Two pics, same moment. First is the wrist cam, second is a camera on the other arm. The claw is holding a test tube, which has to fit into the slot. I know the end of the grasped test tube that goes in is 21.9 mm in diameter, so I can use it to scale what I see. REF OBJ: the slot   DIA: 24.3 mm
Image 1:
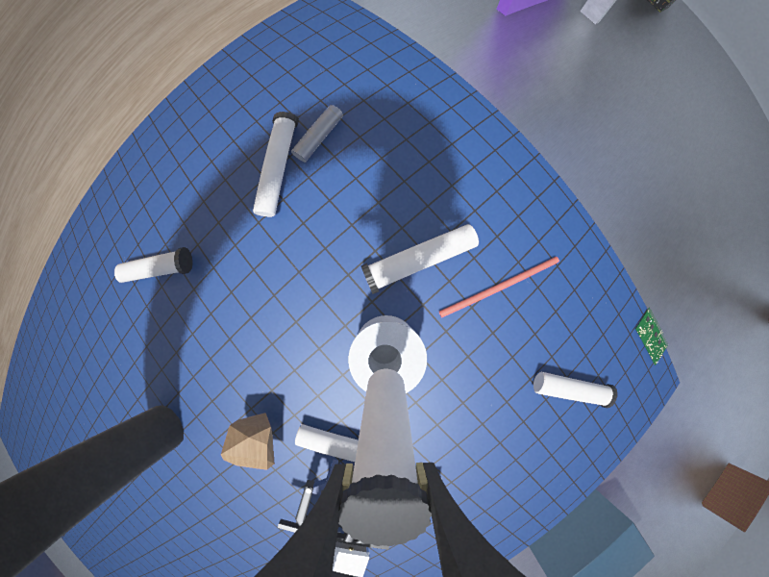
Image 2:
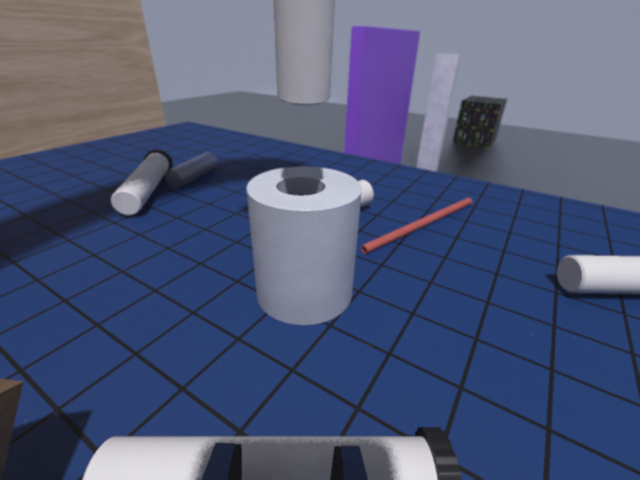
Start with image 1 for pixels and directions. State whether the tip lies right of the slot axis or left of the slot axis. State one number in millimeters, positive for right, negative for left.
0
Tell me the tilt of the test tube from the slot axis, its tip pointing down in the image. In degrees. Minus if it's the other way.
-7
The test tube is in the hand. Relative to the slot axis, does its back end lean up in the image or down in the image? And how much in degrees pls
Down, 7°
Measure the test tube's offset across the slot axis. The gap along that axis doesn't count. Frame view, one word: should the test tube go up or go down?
up
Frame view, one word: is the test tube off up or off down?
down
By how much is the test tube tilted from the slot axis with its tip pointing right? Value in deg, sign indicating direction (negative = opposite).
1
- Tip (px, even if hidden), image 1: [386, 385]
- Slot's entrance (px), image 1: [385, 361]
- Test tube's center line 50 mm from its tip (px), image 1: [385, 428]
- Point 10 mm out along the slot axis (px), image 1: [385, 364]
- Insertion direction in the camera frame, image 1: [-0.01, 0.02, 1.00]
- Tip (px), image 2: [303, 98]
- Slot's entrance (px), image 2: [300, 185]
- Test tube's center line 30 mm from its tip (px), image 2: [304, 11]
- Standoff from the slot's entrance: 41 mm
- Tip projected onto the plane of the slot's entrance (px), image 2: [303, 190]
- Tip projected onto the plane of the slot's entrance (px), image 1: [385, 369]
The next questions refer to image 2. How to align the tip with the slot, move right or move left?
Left
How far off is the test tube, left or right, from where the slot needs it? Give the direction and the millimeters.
1 mm right
